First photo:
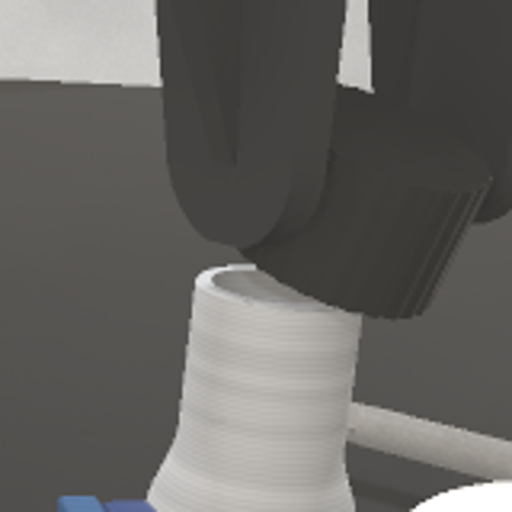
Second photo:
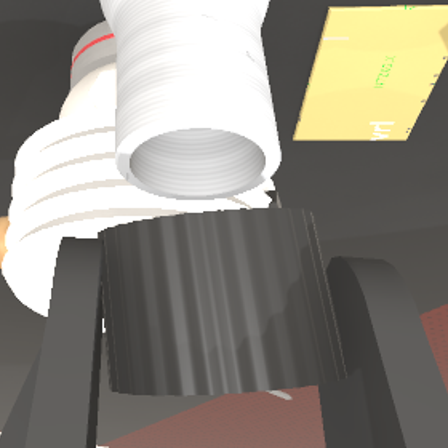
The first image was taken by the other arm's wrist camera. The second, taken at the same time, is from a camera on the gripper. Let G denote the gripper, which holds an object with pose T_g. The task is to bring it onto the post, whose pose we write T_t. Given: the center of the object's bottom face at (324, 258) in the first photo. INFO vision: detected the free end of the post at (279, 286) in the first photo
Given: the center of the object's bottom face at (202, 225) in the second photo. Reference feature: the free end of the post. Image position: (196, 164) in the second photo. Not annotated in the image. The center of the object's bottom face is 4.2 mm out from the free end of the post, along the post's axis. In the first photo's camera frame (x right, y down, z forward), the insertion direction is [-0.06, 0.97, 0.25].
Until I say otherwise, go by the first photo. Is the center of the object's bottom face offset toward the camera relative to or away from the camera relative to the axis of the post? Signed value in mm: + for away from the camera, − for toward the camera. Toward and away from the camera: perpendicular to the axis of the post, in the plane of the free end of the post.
-3

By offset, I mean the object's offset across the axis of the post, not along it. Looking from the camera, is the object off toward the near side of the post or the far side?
Near side

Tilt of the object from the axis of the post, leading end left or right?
Left

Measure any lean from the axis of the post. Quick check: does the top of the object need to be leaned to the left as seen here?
Yes.

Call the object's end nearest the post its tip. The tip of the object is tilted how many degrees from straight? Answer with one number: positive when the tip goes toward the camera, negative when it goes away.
-9°

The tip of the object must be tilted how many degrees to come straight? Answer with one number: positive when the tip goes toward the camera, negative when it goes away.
+9°
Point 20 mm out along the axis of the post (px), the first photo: (304, 94)
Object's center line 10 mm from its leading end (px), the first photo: (365, 173)
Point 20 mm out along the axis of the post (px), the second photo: (212, 377)
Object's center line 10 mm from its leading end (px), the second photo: (218, 330)
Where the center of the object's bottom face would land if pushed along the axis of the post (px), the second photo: (199, 188)
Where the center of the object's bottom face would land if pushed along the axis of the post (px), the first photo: (319, 299)

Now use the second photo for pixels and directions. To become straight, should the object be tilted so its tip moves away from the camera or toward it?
It should be tilted so its tip moves away from the camera.

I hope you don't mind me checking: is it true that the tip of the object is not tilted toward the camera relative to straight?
No
